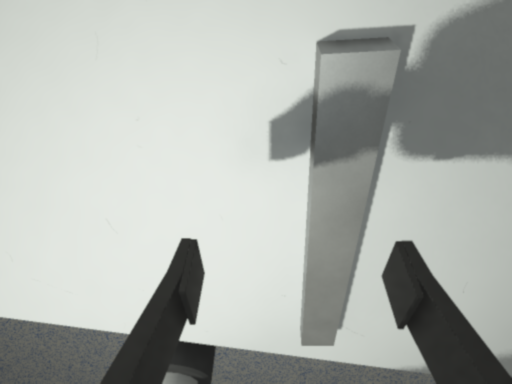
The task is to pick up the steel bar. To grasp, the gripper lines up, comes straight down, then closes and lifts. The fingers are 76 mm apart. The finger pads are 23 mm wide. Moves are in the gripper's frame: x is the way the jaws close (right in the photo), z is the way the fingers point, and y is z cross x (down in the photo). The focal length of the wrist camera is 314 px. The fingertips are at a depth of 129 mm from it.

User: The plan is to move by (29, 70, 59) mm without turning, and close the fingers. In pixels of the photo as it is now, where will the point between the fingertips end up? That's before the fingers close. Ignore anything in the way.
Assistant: (325, 251)

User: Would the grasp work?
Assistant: Yes

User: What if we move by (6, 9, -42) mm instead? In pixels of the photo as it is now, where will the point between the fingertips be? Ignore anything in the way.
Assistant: (315, 380)
